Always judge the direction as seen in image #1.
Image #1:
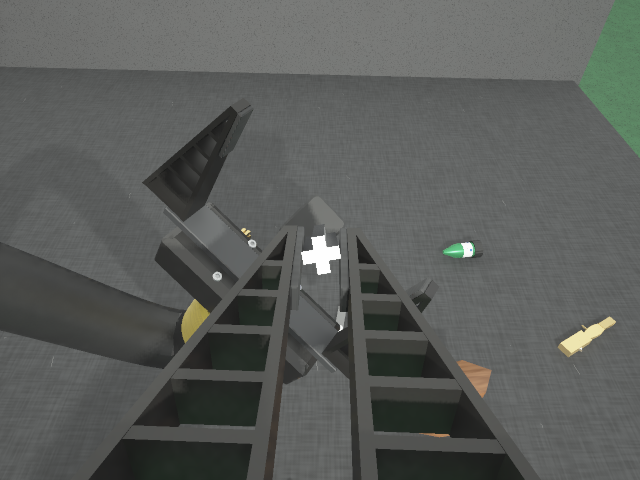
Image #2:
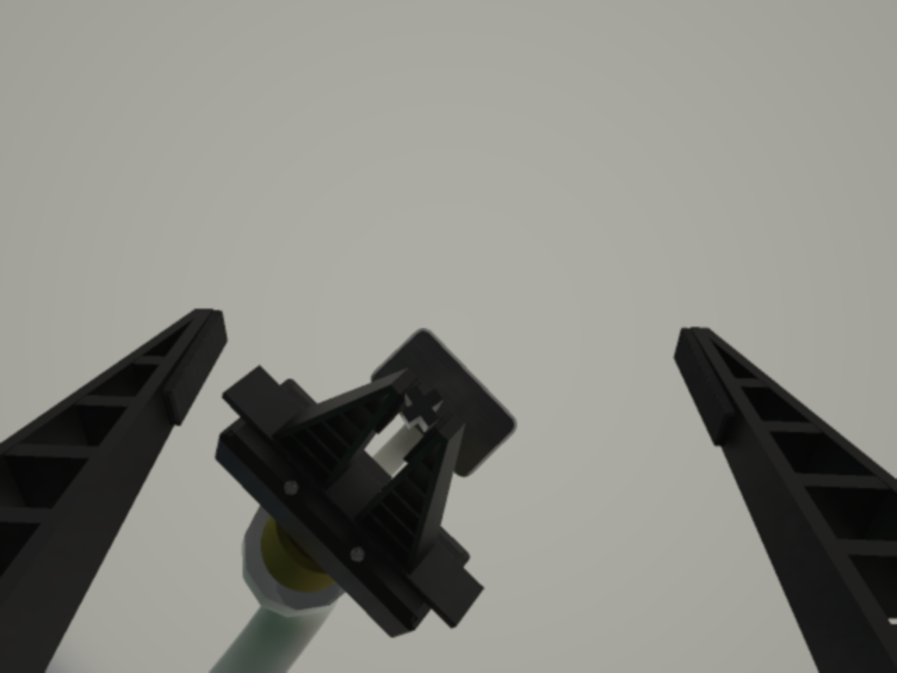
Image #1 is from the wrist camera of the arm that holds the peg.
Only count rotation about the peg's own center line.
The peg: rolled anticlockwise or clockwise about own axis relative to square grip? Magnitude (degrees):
Anticlockwise, 12°
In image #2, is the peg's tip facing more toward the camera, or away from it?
Toward
